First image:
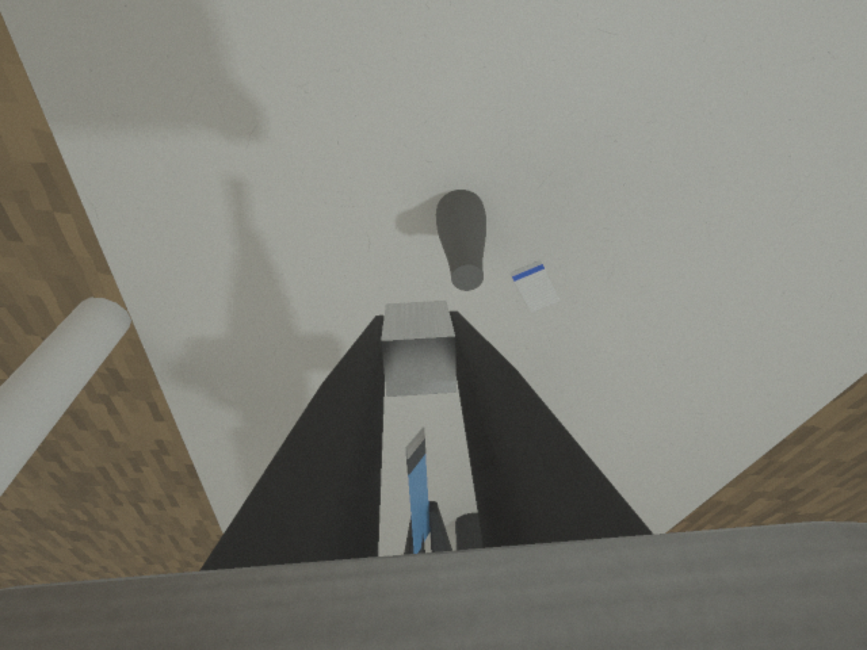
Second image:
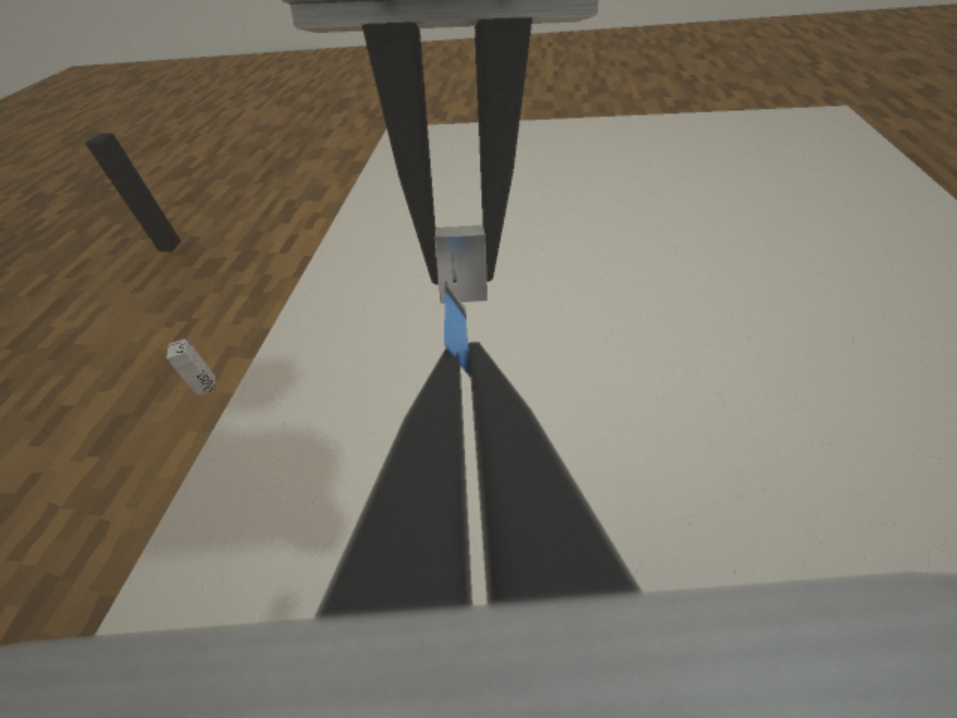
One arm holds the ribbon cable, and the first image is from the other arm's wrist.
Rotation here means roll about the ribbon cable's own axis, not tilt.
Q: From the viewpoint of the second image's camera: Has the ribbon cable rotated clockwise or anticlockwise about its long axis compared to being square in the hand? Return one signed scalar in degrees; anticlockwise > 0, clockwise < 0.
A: 31
